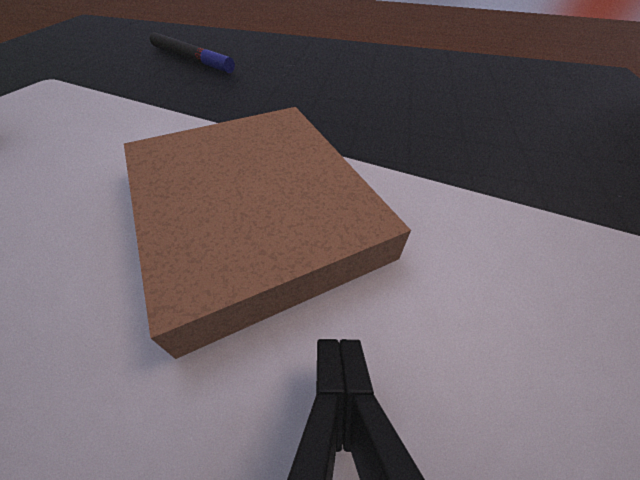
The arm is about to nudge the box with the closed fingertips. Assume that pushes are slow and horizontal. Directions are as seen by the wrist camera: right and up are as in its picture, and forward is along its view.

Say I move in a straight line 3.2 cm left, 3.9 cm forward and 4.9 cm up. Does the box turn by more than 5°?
No.

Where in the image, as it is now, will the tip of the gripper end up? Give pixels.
(275, 243)

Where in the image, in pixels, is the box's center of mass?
(252, 197)

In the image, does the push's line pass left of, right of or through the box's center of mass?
Through it

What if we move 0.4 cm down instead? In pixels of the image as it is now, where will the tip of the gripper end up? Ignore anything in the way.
(337, 372)

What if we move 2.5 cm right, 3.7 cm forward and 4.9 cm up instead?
(380, 243)

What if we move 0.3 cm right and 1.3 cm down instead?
(345, 395)

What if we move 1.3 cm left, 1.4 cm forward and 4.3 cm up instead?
(307, 257)

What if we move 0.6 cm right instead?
(352, 364)

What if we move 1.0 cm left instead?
(313, 364)

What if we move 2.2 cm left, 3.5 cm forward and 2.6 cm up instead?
(291, 287)
